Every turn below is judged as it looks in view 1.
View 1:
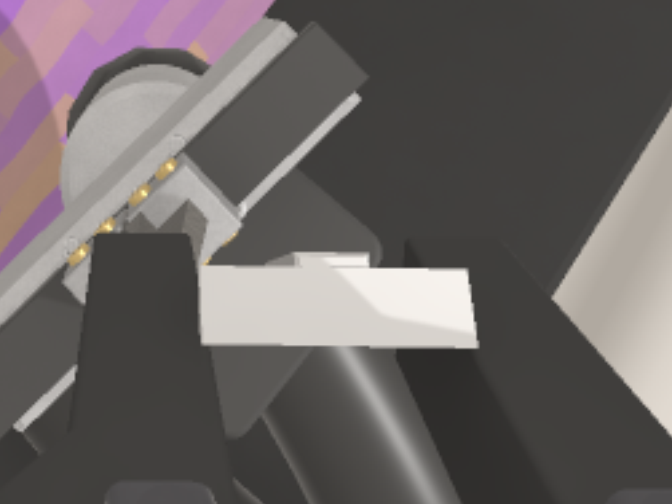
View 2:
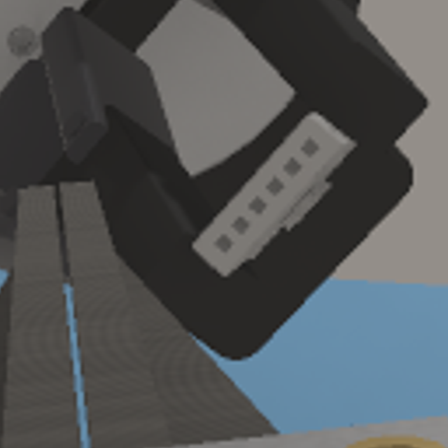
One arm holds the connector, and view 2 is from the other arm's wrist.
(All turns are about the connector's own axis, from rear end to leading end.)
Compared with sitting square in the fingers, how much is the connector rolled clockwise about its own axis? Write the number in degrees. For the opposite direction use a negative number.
0.0
